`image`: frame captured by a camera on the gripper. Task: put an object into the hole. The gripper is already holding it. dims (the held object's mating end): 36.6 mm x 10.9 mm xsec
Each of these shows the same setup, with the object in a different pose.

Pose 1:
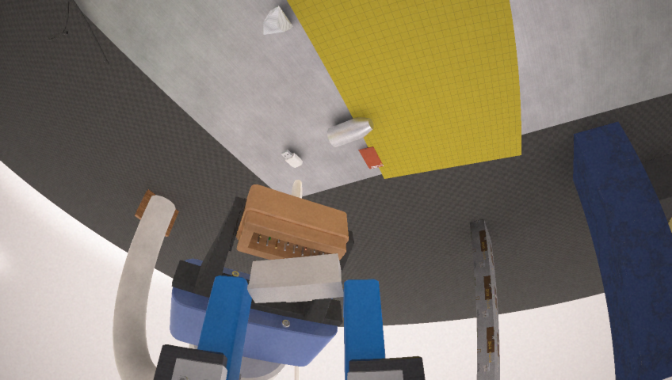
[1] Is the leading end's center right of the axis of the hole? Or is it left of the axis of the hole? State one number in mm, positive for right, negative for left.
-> 3.1
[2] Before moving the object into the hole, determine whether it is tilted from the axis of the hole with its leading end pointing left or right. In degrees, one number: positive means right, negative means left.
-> 0
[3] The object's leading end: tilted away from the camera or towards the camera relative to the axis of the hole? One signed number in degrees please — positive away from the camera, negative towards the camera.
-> 0
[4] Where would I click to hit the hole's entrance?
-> [290, 251]

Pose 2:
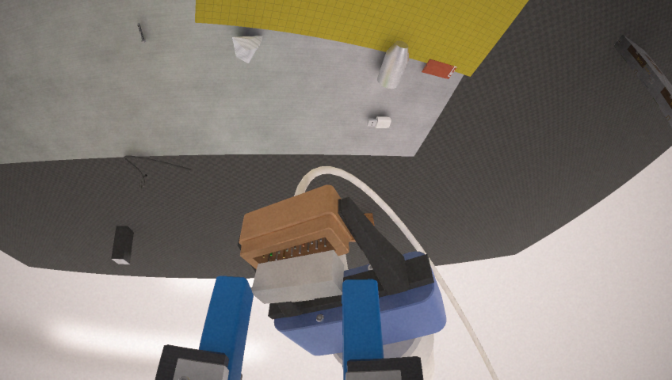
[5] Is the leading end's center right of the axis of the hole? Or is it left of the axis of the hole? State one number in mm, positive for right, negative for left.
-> 3.1
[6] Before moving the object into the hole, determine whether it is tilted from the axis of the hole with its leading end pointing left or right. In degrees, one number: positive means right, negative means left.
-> 6
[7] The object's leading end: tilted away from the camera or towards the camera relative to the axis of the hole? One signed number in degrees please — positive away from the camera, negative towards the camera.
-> 1
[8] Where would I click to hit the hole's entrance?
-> [293, 254]

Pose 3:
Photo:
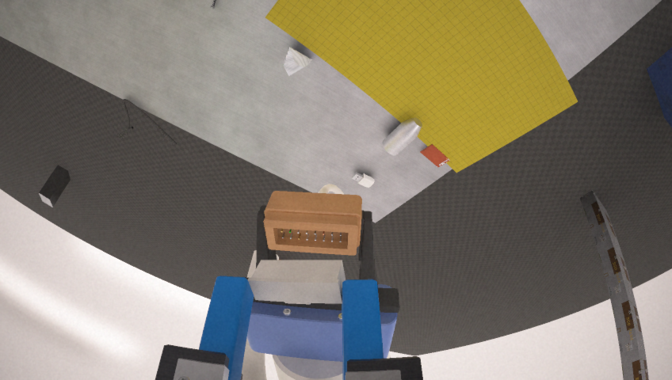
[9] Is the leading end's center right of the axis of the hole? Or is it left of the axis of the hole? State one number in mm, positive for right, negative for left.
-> -0.6
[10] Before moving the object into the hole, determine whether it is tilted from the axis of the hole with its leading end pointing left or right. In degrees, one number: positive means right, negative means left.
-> 6
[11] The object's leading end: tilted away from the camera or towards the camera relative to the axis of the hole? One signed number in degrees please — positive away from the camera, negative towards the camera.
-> 6
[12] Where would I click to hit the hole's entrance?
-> [310, 238]

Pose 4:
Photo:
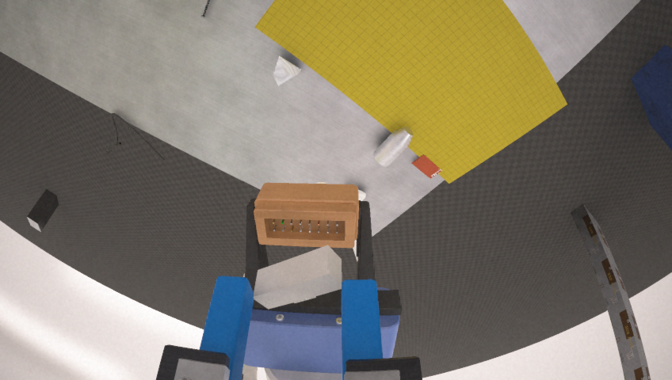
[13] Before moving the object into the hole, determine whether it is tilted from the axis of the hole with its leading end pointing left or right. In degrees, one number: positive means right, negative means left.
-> -5
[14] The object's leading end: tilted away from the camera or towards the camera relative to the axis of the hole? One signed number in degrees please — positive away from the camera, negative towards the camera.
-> -11
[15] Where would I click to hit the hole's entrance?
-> [304, 229]

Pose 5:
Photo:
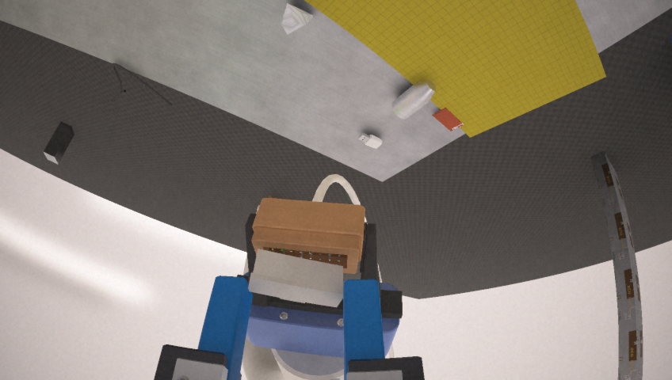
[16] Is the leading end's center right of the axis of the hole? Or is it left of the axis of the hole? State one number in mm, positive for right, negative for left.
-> -2.3
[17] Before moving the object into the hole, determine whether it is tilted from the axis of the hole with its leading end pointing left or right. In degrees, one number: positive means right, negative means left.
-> -5
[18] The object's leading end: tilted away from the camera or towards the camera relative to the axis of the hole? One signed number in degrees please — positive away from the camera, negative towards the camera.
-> 6
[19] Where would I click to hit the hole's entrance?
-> [305, 258]
